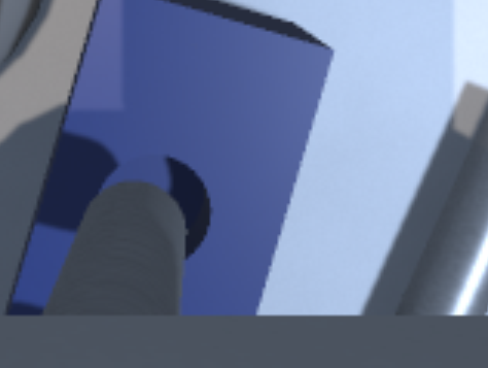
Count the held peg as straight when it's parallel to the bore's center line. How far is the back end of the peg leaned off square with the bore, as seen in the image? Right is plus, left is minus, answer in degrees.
-5°
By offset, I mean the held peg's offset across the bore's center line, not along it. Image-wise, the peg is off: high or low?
High
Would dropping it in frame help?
Yes
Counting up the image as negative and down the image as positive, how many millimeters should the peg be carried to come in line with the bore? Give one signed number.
+2.2 mm
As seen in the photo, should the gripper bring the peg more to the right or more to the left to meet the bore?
It should bring it more to the right.
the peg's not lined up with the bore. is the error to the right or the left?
to the left
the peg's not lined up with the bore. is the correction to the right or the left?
to the right
